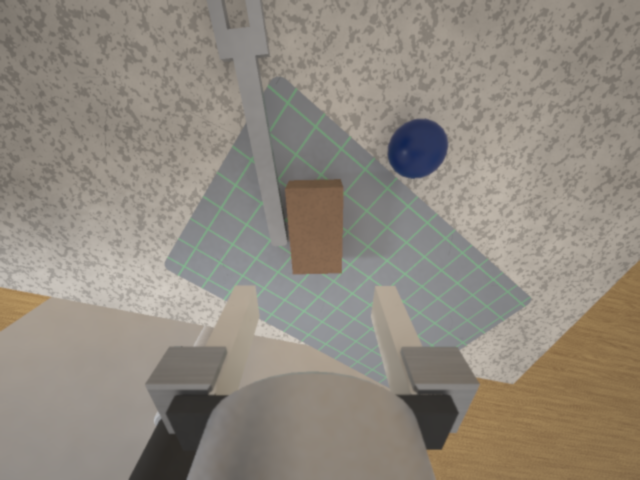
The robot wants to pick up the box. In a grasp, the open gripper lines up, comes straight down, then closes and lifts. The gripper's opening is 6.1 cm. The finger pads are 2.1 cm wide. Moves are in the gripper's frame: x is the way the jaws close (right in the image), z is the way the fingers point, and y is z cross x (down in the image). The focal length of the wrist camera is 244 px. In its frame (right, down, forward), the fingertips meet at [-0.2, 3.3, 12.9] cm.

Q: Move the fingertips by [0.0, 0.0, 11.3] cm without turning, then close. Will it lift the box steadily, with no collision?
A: Yes

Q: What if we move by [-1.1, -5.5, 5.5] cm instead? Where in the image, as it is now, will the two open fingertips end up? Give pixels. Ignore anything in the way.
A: [249, 173] and [346, 174]

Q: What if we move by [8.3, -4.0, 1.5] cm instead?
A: [419, 220] and [537, 221]
